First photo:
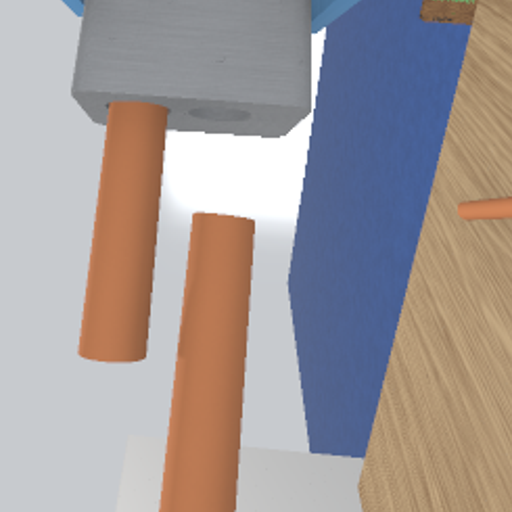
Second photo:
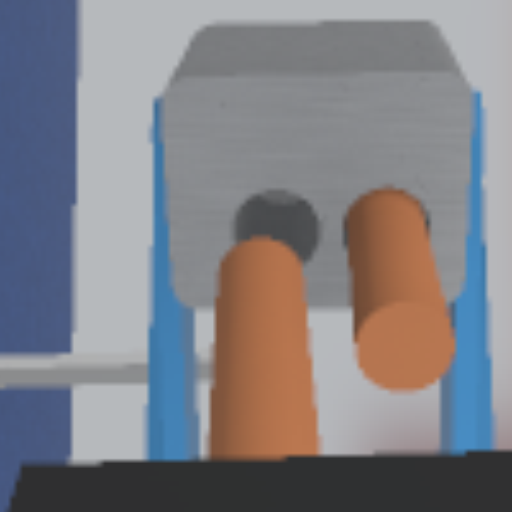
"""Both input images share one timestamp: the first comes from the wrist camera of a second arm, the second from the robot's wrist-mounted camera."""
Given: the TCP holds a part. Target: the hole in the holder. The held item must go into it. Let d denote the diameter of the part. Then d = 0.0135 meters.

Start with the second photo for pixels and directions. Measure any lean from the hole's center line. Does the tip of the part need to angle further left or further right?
Further right
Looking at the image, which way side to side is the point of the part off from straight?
Left
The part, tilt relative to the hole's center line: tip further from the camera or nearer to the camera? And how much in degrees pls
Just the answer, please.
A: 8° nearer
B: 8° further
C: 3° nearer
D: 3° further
C
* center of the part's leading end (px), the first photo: (223, 217)
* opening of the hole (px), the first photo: (220, 114)
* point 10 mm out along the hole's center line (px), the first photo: (218, 159)
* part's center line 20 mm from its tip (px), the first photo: (214, 322)
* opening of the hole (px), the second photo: (276, 232)
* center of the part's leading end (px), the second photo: (260, 278)
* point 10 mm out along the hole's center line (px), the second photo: (274, 251)
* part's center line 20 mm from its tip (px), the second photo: (261, 335)
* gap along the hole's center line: 22.2 mm
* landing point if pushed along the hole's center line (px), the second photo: (265, 232)
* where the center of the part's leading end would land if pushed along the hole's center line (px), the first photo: (228, 115)
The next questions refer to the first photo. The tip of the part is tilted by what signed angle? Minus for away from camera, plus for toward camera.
-3°
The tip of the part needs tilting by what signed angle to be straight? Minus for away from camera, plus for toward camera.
+3°
